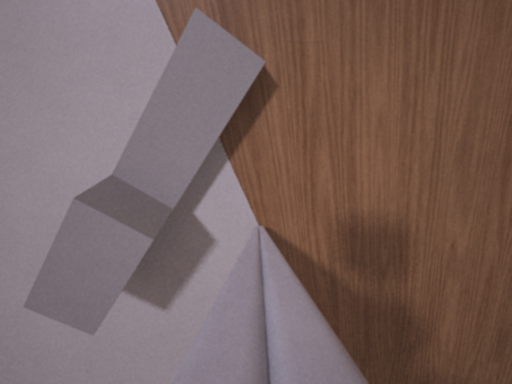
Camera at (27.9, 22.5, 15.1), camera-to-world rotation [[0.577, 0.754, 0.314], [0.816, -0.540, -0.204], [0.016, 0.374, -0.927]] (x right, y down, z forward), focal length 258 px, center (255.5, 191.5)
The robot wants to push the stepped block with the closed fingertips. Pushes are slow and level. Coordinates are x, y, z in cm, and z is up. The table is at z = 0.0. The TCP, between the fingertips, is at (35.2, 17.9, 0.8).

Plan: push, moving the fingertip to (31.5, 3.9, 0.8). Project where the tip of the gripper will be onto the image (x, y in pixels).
(65, 297)

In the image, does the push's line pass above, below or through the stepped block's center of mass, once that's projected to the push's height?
Below it

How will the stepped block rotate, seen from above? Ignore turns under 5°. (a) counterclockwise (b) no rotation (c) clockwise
c
